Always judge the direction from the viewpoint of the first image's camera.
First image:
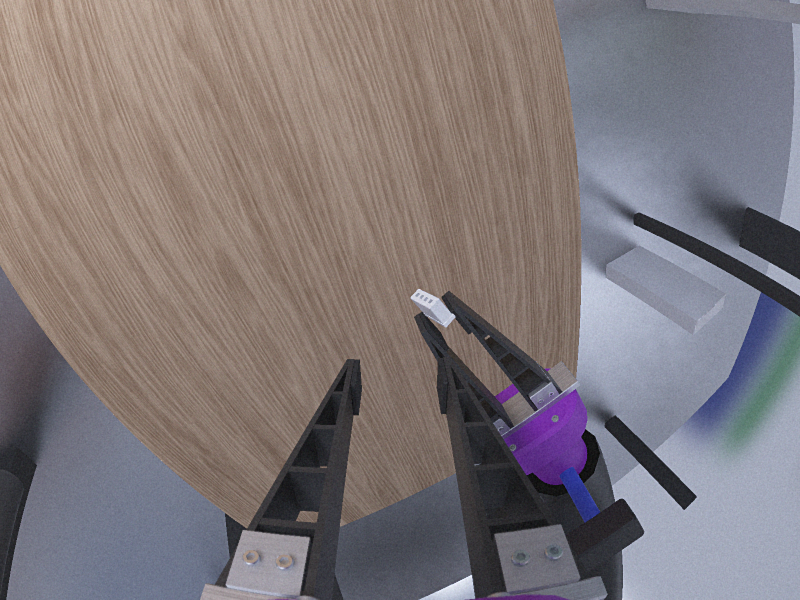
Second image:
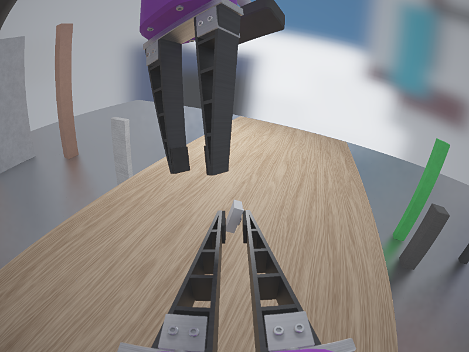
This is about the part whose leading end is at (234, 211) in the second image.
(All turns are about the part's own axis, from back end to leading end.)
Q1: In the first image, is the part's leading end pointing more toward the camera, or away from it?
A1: Toward
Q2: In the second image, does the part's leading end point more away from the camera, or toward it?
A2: Away
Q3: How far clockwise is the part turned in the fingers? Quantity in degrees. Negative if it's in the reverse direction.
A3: -19
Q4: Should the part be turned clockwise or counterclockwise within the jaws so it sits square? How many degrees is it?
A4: Clockwise, 19°
